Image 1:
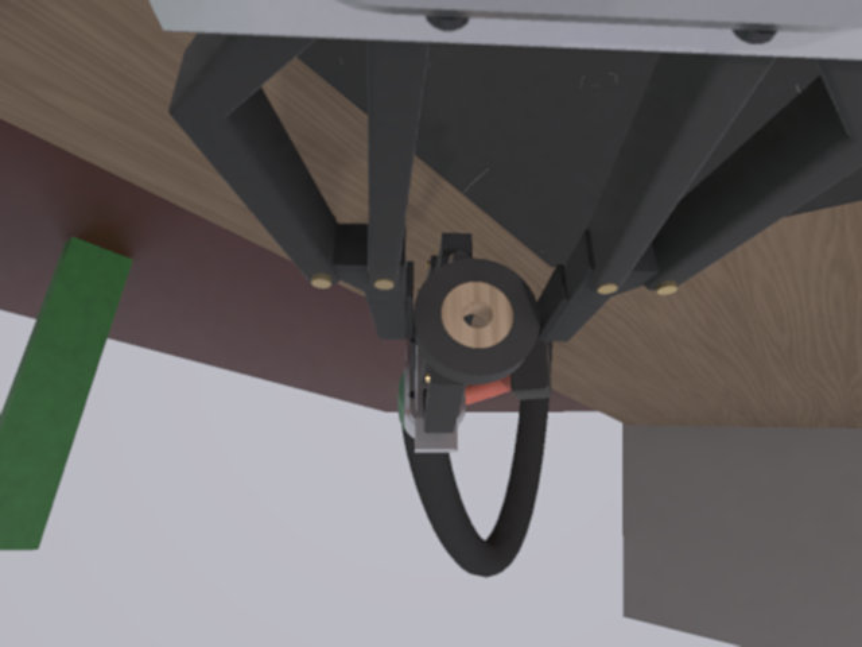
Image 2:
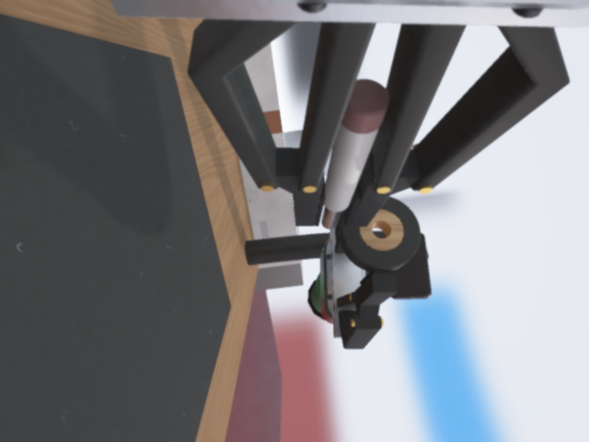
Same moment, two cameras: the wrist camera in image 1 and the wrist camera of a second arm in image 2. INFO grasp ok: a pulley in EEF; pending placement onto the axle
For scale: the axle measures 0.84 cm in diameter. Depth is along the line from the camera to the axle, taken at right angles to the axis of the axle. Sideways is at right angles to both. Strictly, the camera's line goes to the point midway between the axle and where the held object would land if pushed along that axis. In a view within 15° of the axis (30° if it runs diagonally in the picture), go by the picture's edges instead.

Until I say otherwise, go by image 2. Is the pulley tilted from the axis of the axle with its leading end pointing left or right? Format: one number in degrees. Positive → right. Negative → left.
-1

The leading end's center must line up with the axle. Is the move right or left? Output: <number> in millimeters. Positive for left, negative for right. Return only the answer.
25

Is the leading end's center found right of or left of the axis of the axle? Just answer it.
right

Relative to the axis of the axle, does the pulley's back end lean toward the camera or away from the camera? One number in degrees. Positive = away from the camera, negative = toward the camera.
2
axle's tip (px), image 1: (461,259)
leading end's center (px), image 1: (472,327)
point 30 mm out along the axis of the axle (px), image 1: (472,208)
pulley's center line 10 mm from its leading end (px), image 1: (476,315)
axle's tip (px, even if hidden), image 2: (329,222)
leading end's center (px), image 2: (381,229)
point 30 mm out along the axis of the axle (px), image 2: (323,241)
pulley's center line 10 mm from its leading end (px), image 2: (377,235)
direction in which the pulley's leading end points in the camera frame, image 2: [0.00, -0.35, -0.94]
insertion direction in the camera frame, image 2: [0.02, -0.37, -0.93]
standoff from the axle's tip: 1 mm
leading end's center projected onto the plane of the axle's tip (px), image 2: (382,229)
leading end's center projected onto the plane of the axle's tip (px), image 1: (472,328)
